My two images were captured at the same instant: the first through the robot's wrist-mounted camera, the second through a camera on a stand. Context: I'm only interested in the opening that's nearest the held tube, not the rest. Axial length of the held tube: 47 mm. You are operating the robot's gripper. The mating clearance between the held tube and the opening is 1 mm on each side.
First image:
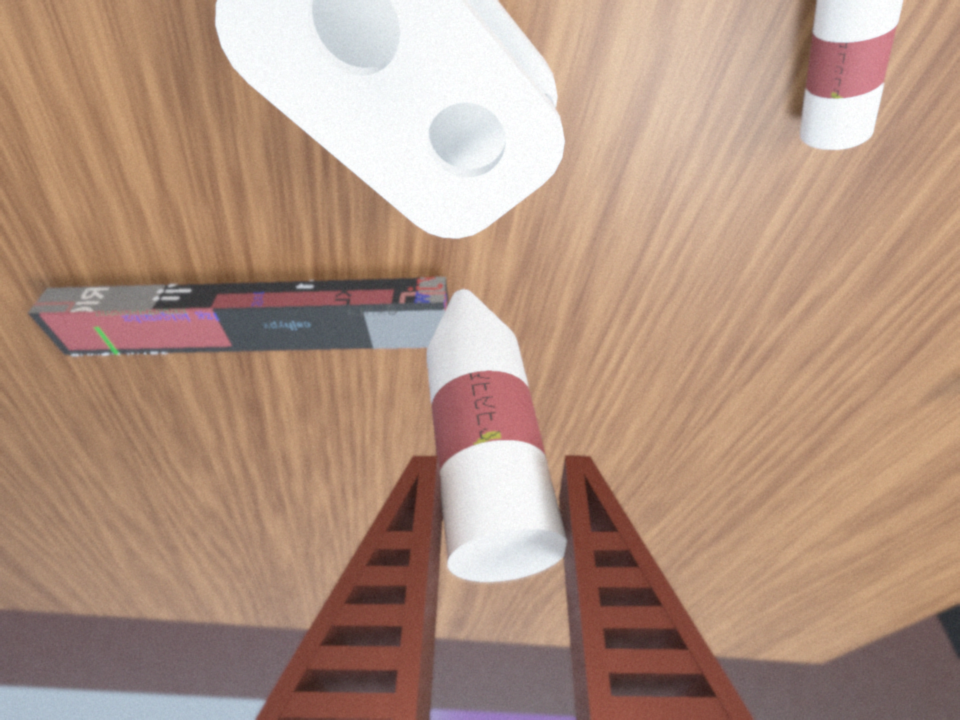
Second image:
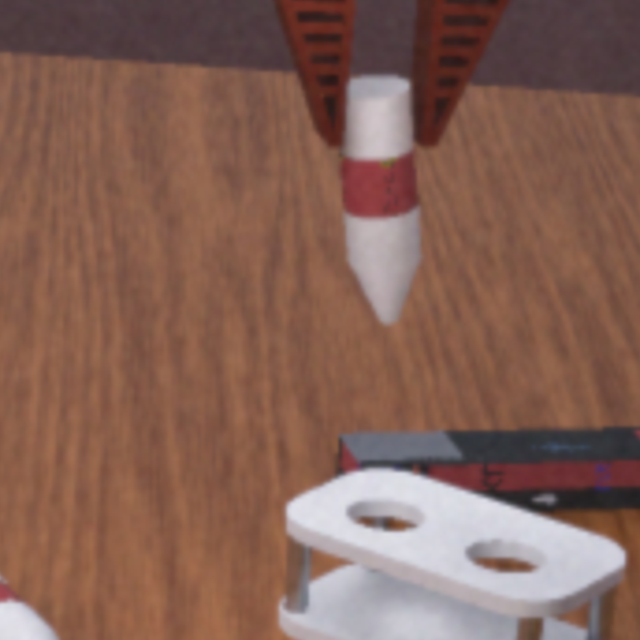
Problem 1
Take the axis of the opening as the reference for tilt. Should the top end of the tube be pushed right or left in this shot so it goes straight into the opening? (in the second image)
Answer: Right.

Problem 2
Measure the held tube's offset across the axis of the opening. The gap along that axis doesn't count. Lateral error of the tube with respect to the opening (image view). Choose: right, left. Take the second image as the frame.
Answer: Left

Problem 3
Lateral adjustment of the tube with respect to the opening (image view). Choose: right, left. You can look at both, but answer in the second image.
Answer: Right

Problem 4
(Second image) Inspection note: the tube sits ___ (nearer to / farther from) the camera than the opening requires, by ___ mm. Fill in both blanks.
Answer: Farther from, 8.5 mm

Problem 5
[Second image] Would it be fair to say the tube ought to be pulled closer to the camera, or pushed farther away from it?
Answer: pulled

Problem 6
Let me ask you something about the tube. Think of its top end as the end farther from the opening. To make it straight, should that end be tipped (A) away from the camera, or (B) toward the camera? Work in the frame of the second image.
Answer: A

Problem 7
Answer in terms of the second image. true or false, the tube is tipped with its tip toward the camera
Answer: false

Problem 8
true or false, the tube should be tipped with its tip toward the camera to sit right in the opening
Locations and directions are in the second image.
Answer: true
